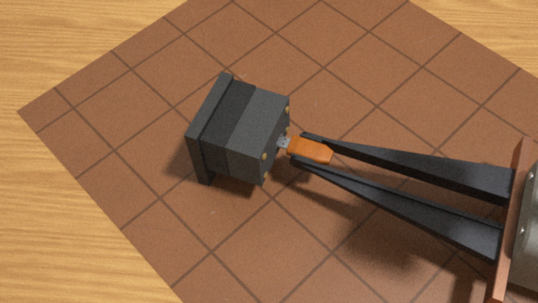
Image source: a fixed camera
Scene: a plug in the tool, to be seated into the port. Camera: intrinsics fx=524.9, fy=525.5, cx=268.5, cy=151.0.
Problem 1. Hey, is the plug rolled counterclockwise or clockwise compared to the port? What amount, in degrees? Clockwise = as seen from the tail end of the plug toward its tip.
Can't tell exactly from this view: somewhere between 18° clockwise and 17° counterclockwise. A closer look or another angle would help.
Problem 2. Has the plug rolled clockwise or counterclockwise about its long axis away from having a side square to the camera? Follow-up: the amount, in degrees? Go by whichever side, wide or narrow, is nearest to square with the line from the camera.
Unclear from this view: somewhere between 45° clockwise and 10° clockwise. A closer look or another angle would help.
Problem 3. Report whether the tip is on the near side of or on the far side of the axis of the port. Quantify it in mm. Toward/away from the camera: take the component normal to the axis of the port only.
Can't tell exactly from this view: probably between 4.0 mm to the near side and 8.0 mm to the far side. A closer look or another angle would help.
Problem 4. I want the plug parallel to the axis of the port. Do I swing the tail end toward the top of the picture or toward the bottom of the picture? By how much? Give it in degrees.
0°
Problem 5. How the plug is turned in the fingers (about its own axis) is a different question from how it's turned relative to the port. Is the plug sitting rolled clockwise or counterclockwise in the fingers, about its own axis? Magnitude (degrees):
Unclear from this view: somewhere between 8° clockwise and 27° counterclockwise. I'd look again from closer, or from another side.
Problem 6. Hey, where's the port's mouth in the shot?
(279, 140)
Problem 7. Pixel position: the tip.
(279, 141)
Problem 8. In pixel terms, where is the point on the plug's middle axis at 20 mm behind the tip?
(309, 151)
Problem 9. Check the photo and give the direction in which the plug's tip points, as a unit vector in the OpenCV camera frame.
[-0.92, -0.31, 0.23]
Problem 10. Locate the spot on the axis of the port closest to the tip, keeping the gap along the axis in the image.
(279, 141)
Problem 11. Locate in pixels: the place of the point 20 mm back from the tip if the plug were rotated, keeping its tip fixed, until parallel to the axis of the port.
(309, 151)
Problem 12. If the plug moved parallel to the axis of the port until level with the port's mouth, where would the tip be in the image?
(279, 141)
